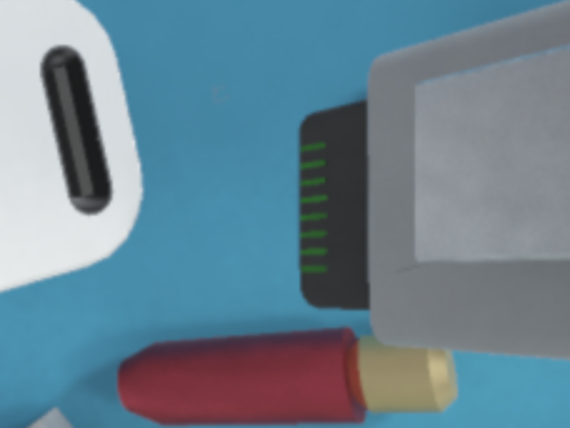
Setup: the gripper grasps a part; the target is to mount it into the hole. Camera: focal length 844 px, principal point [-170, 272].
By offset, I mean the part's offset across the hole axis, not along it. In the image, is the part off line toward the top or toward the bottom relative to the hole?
Toward the bottom

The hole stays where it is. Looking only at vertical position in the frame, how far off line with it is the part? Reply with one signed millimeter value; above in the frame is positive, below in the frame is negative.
-15 mm

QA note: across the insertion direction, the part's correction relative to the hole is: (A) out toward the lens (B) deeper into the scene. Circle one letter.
A

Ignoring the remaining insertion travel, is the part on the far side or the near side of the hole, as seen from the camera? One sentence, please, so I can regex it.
It is on the far side.

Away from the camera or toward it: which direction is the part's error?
Away from the camera.

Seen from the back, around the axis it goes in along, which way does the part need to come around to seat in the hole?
Counterclockwise

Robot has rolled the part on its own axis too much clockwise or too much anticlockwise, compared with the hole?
clockwise

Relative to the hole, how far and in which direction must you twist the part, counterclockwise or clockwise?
Twist it 14° counterclockwise.
